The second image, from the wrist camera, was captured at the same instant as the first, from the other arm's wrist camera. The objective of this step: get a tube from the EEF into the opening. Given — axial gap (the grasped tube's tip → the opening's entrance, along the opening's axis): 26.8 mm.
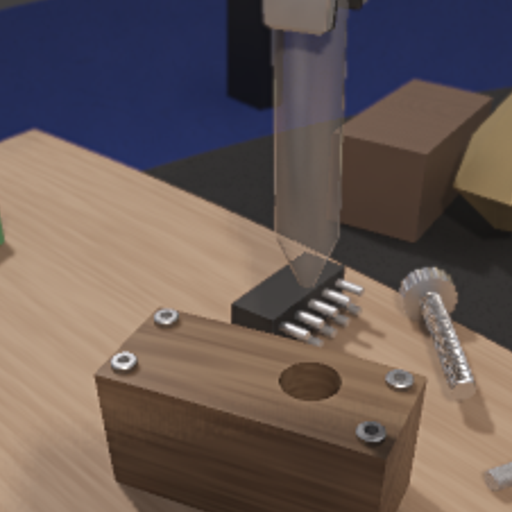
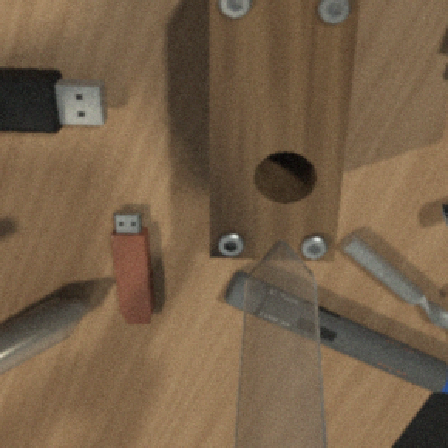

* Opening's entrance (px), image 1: (310, 381)
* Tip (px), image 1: (307, 283)
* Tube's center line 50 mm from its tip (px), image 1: (309, 57)
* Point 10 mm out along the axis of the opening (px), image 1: (311, 347)
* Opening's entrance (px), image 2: (285, 178)
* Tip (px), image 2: (281, 247)
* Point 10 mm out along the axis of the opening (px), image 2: (284, 203)
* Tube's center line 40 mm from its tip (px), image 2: (280, 415)
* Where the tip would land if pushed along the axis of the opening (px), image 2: (284, 172)
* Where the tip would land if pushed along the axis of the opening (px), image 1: (303, 379)
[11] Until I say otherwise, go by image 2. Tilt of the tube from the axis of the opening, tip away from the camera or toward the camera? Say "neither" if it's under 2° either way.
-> Away
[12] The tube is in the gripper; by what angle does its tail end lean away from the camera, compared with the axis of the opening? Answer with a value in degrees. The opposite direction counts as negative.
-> -3
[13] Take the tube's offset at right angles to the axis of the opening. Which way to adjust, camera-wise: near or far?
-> Far.
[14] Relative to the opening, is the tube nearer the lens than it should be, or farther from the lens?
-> Nearer
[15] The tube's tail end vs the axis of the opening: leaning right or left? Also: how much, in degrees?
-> Right, 2°
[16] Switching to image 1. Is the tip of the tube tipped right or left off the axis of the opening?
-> Right
